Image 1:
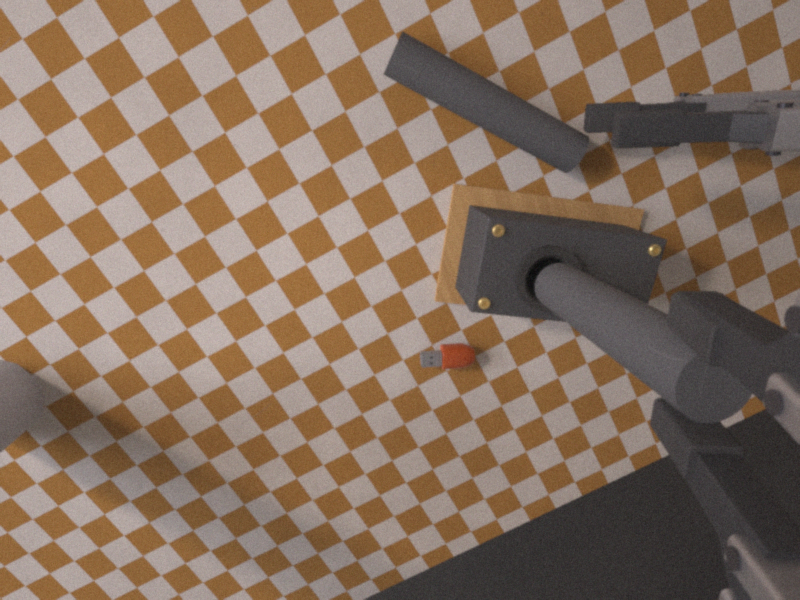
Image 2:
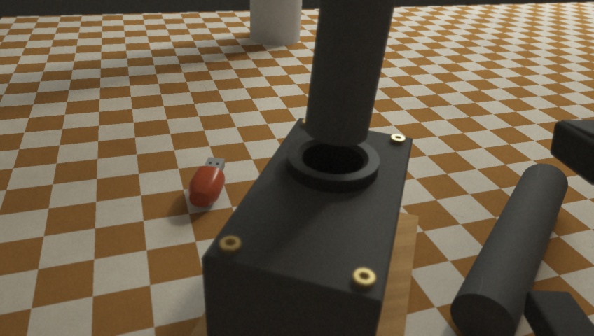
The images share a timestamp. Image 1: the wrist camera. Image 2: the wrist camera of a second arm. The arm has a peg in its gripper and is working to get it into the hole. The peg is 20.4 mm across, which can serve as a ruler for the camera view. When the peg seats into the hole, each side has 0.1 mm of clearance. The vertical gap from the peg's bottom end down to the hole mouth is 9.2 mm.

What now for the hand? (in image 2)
Tilt the peg's tail end 3 degrees left, pivoting on its tip. Then slide it straight in.
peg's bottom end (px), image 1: (557, 285)
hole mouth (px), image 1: (550, 280)
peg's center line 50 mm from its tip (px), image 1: (610, 319)
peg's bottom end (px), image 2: (335, 130)
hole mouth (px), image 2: (333, 154)
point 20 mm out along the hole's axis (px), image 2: (339, 99)
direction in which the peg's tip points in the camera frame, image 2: [-0.10, 0.84, 0.53]
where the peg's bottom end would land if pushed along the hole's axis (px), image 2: (333, 154)
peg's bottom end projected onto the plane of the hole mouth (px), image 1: (550, 280)
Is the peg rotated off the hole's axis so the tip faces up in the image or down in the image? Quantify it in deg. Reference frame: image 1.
down, 3 degrees
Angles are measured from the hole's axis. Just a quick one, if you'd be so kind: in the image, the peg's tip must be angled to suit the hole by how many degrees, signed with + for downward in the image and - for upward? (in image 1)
-3°
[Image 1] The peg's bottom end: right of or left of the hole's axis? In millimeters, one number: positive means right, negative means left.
0.0
